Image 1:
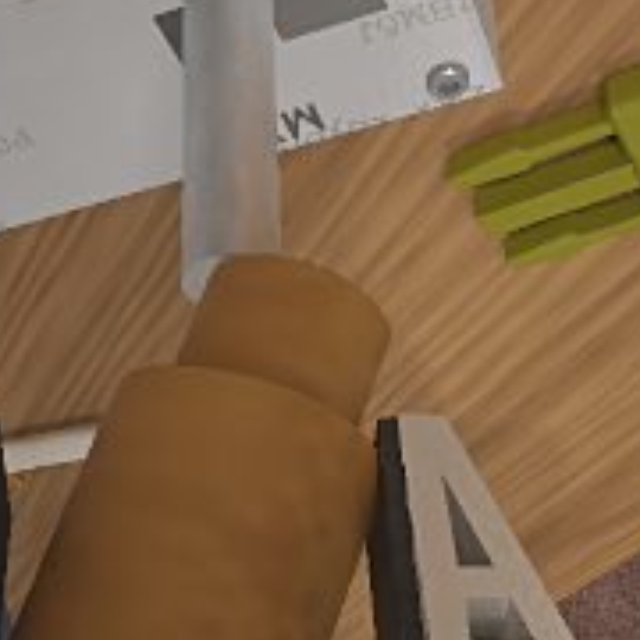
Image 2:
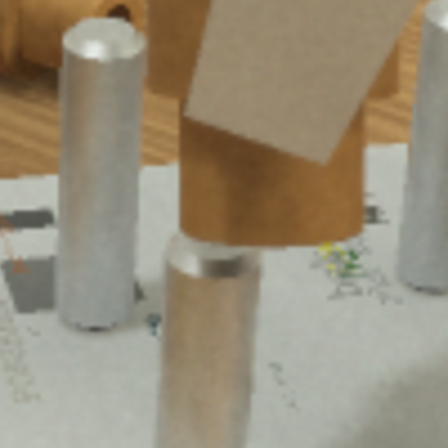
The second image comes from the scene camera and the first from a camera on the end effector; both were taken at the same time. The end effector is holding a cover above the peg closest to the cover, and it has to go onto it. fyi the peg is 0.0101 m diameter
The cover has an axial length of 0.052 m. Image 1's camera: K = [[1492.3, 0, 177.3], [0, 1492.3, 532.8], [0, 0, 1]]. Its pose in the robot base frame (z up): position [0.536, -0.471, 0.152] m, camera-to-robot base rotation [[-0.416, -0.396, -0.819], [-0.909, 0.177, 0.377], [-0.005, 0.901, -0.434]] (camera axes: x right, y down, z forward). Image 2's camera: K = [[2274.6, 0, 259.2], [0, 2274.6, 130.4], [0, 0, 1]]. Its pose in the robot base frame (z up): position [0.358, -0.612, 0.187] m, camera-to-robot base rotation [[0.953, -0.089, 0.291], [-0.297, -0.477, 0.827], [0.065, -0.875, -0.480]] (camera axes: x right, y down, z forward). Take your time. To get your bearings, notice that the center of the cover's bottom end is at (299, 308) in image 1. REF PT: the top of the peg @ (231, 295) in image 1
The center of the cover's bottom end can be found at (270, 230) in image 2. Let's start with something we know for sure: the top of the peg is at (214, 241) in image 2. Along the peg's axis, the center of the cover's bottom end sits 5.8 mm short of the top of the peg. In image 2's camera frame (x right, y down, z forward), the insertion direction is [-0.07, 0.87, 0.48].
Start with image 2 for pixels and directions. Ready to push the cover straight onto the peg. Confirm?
Not yet. Swing the cover's tail end 4° right and 21° towards the camera, pivoting on its leading end. Move the cover 6 mm left and 7 mm away from the camera. Then push it straight on.
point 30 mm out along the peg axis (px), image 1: (235, 567)
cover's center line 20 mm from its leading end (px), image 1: (228, 492)
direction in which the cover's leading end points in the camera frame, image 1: [0.35, -0.88, 0.31]
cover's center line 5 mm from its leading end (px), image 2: (271, 180)
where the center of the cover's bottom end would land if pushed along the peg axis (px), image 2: (266, 280)
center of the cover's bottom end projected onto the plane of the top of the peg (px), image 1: (297, 258)
